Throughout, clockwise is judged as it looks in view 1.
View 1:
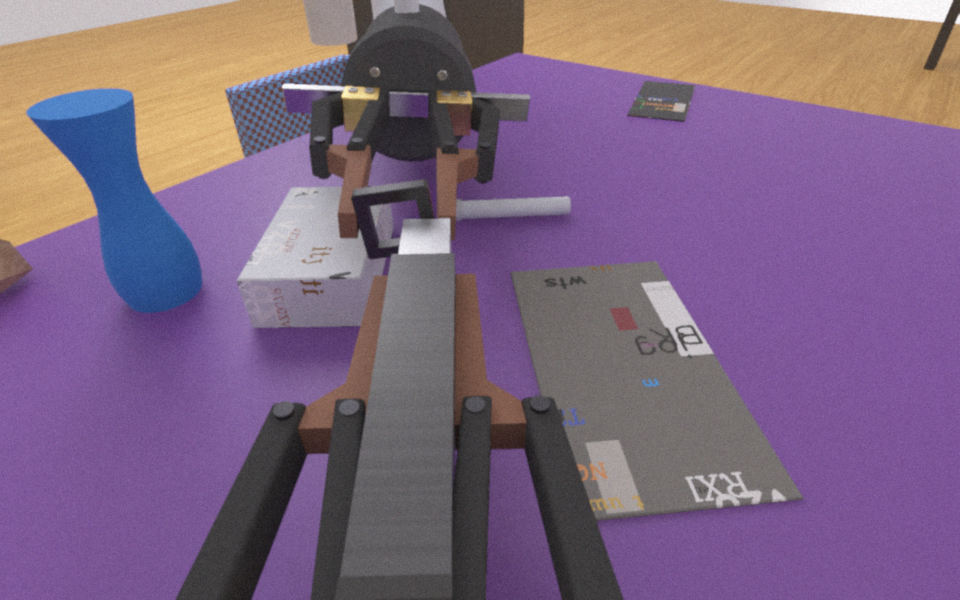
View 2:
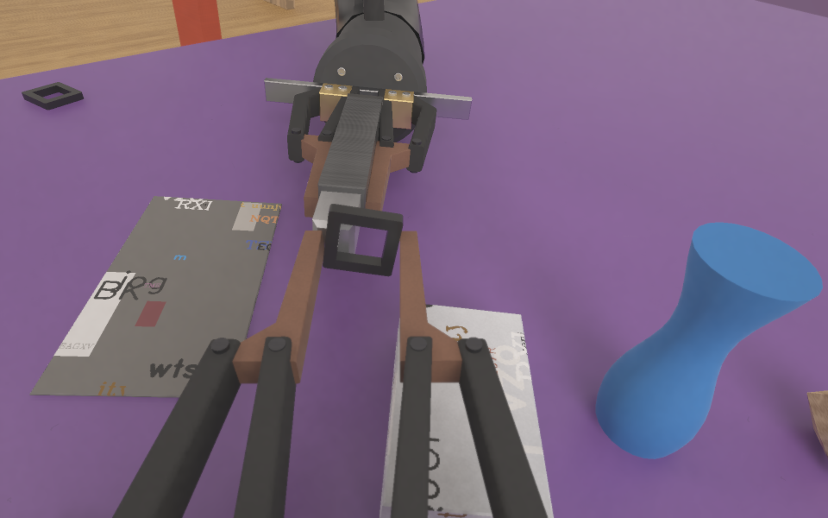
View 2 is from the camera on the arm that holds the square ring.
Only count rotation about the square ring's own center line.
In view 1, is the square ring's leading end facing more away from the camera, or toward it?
Toward
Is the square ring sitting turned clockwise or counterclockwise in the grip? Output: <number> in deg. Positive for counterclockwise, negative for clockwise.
10
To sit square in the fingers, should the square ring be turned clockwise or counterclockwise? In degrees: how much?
10° clockwise
